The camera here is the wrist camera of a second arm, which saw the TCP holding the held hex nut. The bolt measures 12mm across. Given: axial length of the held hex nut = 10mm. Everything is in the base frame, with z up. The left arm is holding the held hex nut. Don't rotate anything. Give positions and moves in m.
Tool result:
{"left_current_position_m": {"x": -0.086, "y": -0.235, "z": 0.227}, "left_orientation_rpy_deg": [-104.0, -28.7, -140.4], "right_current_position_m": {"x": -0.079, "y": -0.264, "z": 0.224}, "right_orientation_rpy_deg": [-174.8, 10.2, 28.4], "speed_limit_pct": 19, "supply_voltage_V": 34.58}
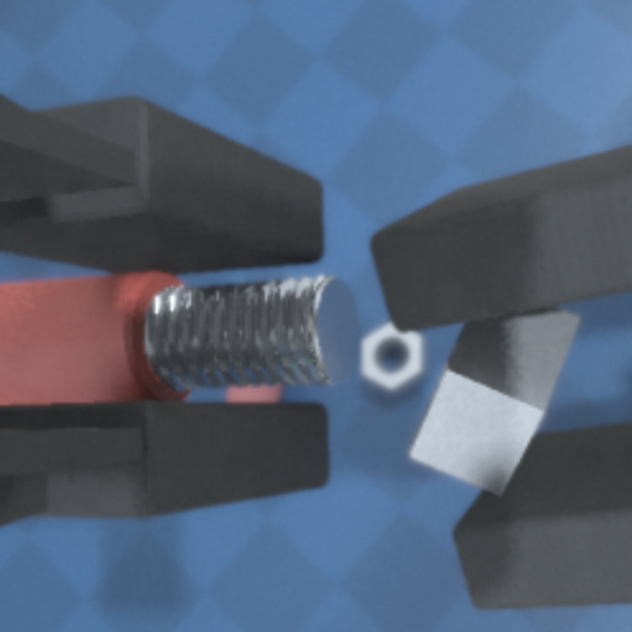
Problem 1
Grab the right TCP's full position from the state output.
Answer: {"x": -0.079, "y": -0.264, "z": 0.224}
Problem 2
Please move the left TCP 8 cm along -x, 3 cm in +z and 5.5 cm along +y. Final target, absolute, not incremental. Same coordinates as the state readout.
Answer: {"x": -0.166, "y": -0.180, "z": 0.257}
